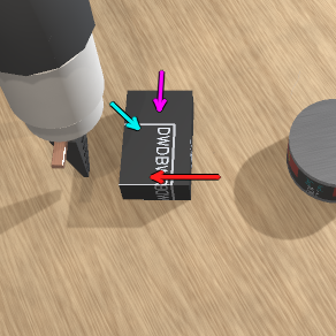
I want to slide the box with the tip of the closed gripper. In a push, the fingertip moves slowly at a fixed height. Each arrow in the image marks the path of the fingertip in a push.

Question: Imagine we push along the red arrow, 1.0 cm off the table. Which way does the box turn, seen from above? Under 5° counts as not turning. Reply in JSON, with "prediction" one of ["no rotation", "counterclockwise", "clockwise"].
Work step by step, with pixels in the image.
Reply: The push goes from [218, 177] to [152, 177].
In the image, it goes mostly left.
The center of mass is at [158, 144].
The push's line passes below the center of mass.
Pushing left, below the center of mass, turns it clockwise.
Answer: {"prediction": "clockwise"}
